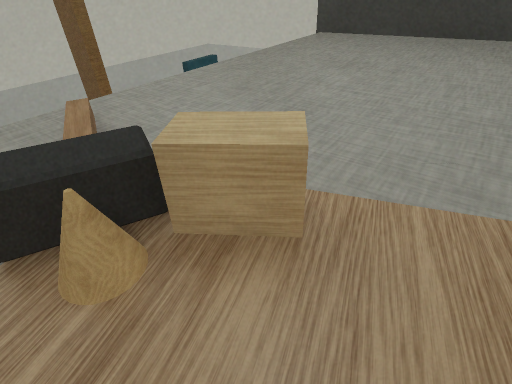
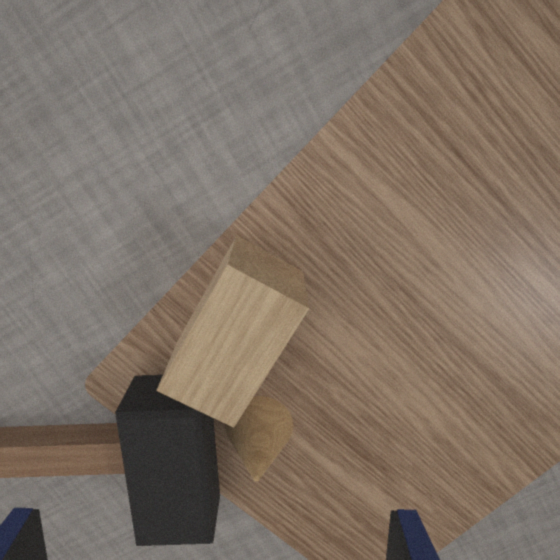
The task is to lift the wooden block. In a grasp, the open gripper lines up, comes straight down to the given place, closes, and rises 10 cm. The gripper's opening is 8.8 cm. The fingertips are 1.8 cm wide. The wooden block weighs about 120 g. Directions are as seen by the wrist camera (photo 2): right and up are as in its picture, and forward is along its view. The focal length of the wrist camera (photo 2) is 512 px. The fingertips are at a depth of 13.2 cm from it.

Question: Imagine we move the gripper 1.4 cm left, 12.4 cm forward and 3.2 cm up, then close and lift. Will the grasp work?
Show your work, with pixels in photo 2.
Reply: Open fingertips: (131, 346) and (308, 347)
Their height above the table: 5.2 cm
Way in: clear.
The fingers overlap it by 0.6 cm from their tips.
Width at the pads: 5.6 cm
Once gripped, the pads press on it about 15° from head-on.
Weight: about 120 g
Center of mass: (235, 326), 0.1 cm horizontally from the middle of where it's gripped
The pads can hold that.
Answer: Yes.
